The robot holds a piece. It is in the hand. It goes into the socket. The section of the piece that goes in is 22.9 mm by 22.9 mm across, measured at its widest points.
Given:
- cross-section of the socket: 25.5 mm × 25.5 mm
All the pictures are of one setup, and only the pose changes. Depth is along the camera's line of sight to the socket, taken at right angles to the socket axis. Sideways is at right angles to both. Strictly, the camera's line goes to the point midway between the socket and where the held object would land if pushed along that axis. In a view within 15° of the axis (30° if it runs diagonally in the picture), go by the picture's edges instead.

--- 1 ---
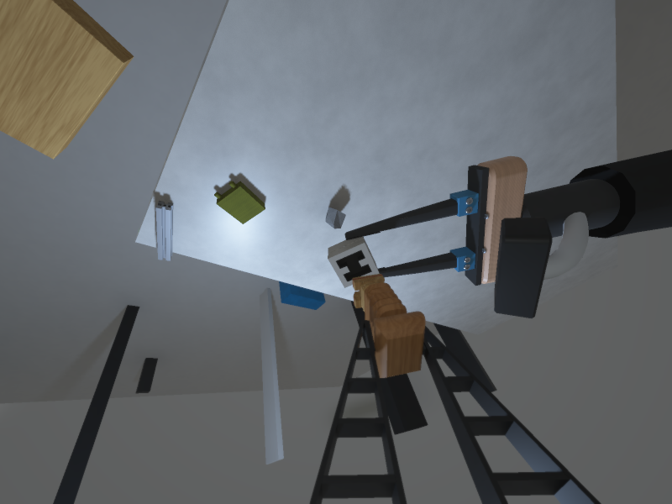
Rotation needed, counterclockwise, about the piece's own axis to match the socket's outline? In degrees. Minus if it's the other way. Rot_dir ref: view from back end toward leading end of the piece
22.0
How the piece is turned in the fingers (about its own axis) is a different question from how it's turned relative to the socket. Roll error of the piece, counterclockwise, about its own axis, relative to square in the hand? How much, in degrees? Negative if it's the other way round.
4.5
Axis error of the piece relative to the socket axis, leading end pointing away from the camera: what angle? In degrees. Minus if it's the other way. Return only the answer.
2.2
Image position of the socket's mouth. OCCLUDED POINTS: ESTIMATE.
[354, 266]
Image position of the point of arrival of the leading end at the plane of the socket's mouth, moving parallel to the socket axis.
[361, 266]
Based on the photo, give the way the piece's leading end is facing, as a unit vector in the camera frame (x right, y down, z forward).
[-0.15, -0.40, 0.91]

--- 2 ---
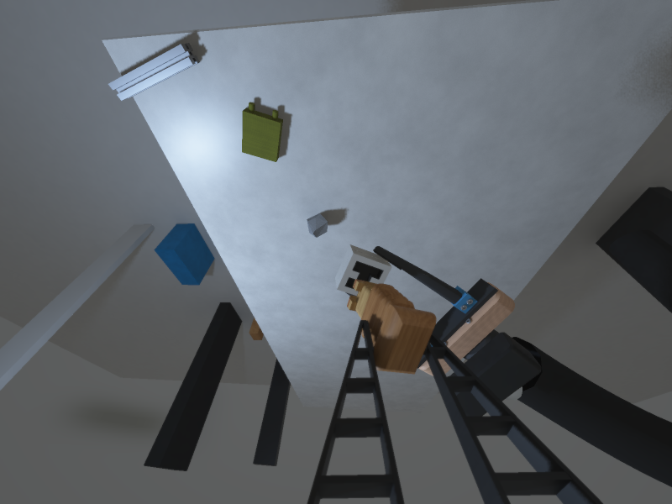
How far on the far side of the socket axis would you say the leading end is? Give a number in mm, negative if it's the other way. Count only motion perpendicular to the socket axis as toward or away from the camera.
4.3
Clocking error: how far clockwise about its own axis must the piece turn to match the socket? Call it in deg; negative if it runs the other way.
3.8
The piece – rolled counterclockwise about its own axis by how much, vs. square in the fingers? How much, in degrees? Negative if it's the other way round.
-17.6
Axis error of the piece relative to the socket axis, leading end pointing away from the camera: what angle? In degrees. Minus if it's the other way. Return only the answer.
2.1
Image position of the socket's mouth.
[364, 278]
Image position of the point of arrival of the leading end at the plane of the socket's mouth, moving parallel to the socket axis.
[359, 284]
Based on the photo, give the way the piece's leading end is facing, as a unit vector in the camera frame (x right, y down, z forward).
[-0.22, -0.26, 0.94]

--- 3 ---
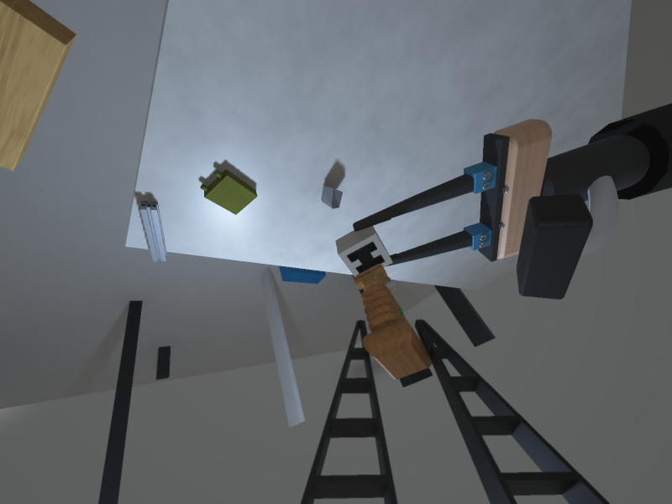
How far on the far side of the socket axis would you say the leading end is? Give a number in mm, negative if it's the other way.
0.7
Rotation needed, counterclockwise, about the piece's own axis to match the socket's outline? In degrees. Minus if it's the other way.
0.0
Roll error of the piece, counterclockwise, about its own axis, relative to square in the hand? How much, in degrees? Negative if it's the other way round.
31.0
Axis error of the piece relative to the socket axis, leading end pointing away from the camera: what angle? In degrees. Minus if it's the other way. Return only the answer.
-0.2
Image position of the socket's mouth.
[366, 258]
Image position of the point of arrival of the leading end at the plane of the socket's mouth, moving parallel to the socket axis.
[366, 259]
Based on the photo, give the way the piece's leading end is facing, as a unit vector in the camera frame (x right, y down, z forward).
[-0.09, -0.57, 0.82]

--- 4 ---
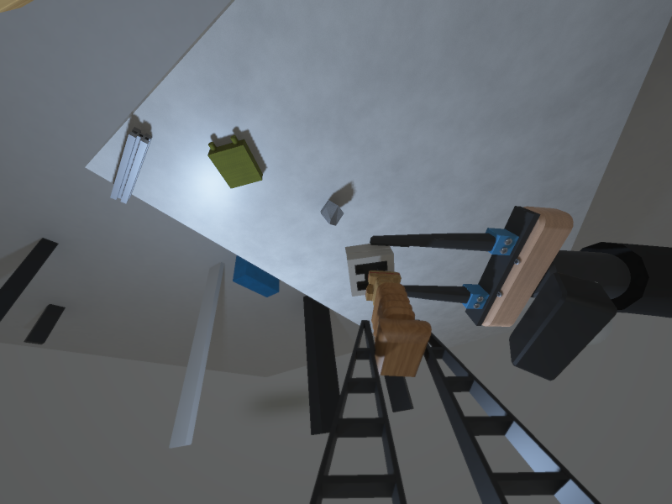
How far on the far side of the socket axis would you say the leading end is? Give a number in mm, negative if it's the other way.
4.4
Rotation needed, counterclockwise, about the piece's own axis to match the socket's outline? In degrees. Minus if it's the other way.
11.1
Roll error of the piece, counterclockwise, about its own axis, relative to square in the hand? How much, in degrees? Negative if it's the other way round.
-3.2
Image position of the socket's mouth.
[371, 276]
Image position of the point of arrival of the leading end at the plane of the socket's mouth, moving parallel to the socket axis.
[380, 278]
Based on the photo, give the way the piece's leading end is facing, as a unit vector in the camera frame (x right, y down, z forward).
[0.03, -0.50, 0.87]

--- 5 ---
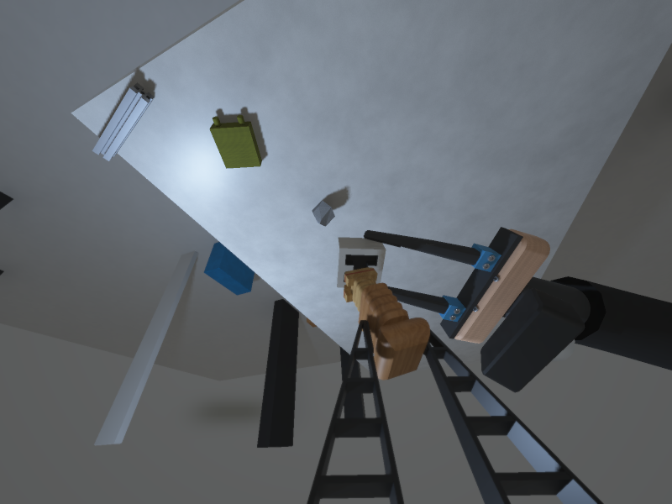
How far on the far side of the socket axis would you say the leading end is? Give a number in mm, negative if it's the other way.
2.9
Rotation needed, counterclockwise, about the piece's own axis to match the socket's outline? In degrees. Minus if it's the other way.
-3.2
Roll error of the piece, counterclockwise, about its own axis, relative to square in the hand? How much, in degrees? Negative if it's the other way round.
-1.3
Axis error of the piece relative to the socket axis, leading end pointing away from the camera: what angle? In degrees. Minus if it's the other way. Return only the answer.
-12.1
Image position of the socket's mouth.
[360, 269]
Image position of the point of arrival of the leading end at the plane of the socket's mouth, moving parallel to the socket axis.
[354, 273]
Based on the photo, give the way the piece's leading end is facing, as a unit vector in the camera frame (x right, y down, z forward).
[-0.30, -0.54, 0.78]

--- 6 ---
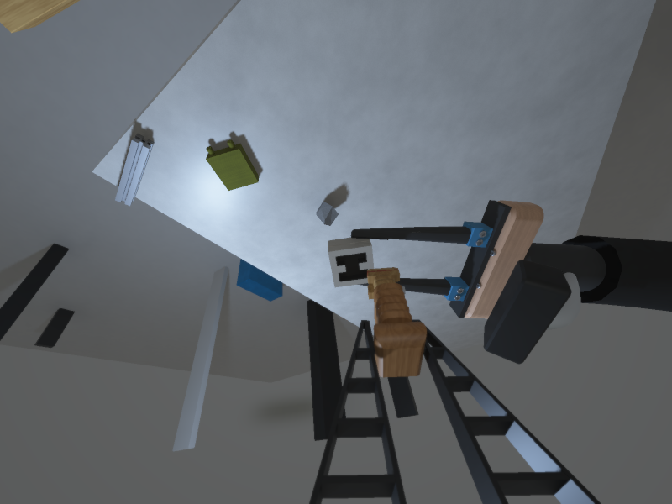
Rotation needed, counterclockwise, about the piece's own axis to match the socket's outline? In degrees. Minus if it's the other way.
2.5
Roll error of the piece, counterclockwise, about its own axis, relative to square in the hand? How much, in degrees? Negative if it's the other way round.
6.3
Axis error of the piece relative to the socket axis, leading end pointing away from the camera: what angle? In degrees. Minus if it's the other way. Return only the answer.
-5.5
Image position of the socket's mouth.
[352, 267]
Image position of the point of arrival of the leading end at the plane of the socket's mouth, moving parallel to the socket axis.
[377, 267]
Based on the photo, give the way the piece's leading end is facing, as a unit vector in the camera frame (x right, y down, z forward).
[0.03, -0.56, 0.83]

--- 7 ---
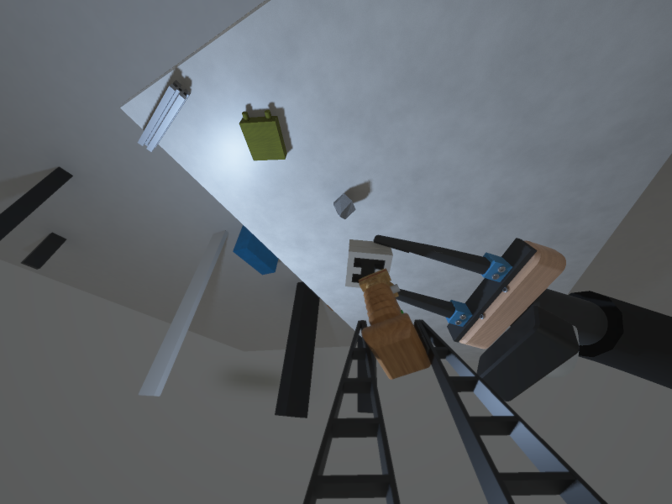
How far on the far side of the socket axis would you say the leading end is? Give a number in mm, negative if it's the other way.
1.3
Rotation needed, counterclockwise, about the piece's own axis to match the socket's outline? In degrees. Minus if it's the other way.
-30.4
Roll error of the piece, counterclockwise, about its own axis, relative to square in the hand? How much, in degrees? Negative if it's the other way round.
26.9
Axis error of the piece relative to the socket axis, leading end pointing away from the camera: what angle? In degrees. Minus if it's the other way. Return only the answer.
1.4
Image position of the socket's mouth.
[367, 271]
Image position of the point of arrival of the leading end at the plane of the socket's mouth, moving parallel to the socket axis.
[375, 272]
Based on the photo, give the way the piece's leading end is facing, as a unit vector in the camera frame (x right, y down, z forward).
[-0.01, -0.47, 0.88]

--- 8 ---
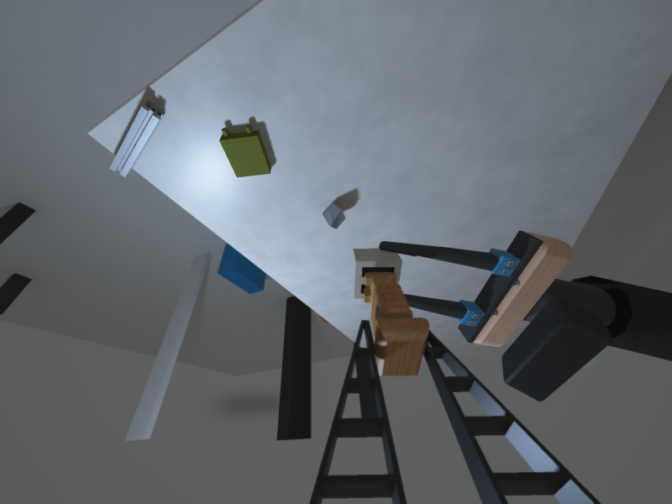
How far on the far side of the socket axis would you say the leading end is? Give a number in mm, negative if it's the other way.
0.0
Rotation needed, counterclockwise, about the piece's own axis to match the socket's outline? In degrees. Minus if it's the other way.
0.0
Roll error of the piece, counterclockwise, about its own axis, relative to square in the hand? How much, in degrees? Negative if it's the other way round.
0.0
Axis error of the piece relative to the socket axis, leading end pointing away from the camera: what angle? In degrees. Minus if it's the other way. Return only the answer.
0.0
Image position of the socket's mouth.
[377, 280]
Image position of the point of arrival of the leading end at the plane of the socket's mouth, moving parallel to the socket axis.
[377, 280]
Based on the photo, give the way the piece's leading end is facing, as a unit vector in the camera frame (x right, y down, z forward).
[-0.01, -0.47, 0.88]
